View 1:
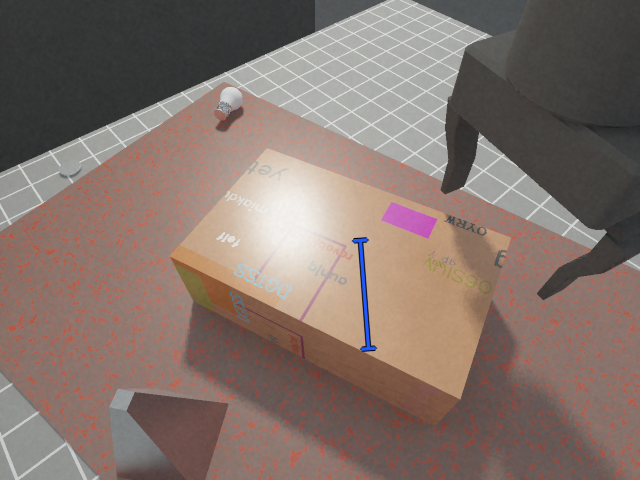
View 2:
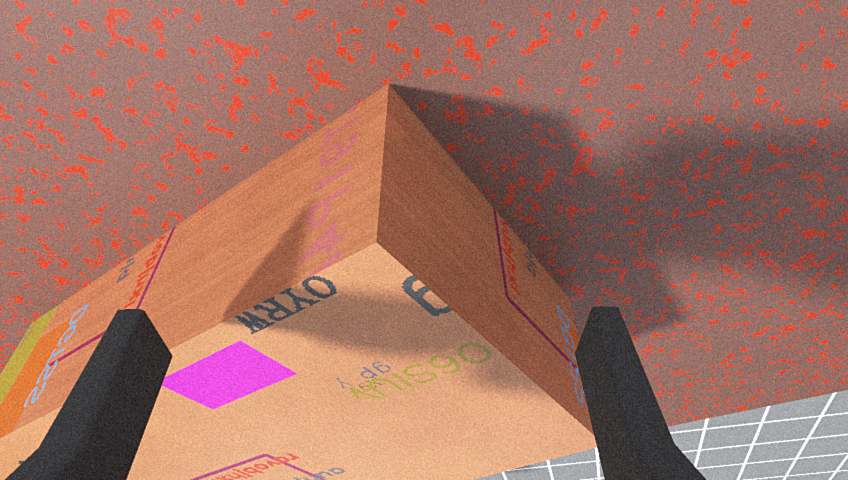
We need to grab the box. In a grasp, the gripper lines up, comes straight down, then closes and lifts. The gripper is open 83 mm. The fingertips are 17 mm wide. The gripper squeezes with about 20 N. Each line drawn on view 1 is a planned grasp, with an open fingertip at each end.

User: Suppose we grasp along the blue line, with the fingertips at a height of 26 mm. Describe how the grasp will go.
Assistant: A finger hits the box on the way in.
